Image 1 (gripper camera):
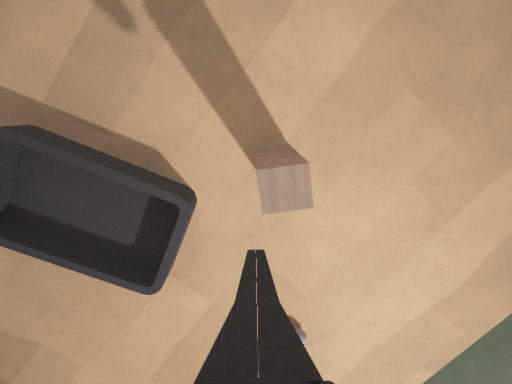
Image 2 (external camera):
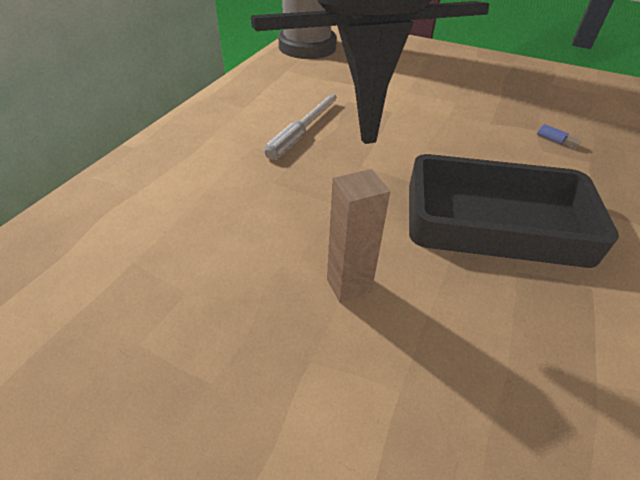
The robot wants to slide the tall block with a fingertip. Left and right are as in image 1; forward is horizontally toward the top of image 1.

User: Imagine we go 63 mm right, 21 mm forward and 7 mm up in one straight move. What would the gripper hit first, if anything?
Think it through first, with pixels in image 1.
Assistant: Path of the gripper's tip: (255, 252) to (386, 219)
Height above the table: 106 mm to 113 mm
Nothing is in the way.
Answer: Nothing
